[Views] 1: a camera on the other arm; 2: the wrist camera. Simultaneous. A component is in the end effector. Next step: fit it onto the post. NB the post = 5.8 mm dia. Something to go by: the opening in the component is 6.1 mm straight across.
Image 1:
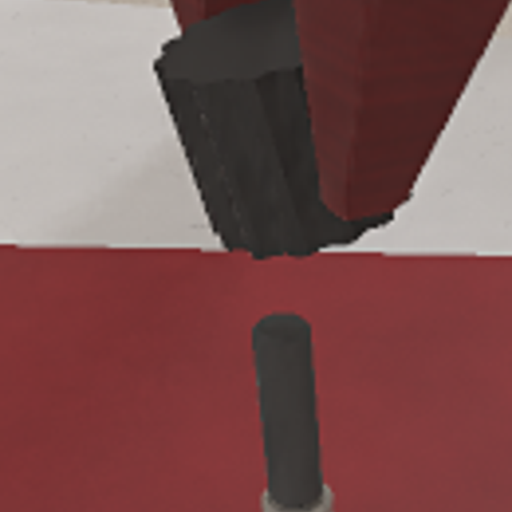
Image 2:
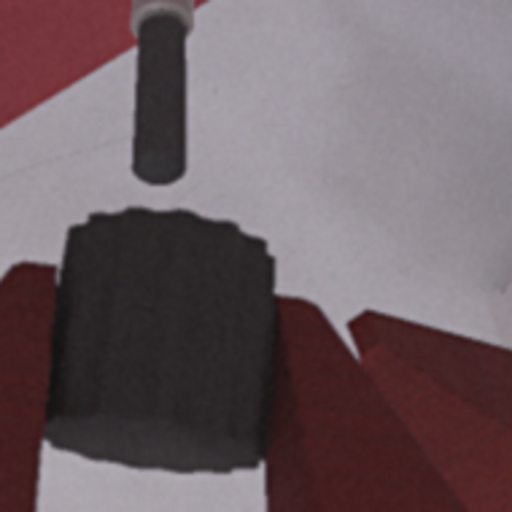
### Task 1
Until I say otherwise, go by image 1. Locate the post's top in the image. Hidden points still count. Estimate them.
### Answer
[280, 324]

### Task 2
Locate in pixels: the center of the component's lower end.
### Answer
[313, 203]

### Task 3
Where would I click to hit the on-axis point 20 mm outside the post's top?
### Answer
[262, 130]

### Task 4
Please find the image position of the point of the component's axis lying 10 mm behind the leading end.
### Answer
[284, 105]

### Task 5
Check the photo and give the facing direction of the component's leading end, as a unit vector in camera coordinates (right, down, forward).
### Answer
[0.18, 0.79, 0.59]

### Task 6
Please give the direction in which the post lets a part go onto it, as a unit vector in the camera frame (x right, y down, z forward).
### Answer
[-0.01, 0.84, 0.54]

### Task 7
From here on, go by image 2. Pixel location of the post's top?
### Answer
[158, 173]

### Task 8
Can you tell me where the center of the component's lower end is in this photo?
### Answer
[169, 252]

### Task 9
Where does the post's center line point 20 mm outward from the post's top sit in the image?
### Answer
[154, 358]

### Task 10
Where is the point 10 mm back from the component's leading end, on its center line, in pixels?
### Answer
[157, 364]

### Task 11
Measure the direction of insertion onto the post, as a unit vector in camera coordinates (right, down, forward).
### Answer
[0.02, -0.70, 0.72]

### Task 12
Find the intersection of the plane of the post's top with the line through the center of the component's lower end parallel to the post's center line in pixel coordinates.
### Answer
[171, 148]

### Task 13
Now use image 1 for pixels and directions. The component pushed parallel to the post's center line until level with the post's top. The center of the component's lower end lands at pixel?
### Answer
[321, 312]

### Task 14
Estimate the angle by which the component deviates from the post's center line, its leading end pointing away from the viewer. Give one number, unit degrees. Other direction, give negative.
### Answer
+2

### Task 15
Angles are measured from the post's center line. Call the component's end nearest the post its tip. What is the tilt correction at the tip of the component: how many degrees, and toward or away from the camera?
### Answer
2° toward the camera

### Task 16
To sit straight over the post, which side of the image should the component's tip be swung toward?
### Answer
Left

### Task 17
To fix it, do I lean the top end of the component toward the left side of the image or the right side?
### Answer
Right side

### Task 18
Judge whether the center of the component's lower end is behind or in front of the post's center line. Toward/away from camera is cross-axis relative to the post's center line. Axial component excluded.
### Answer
Behind

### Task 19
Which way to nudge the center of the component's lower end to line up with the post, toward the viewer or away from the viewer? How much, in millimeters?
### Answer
1.6 mm toward
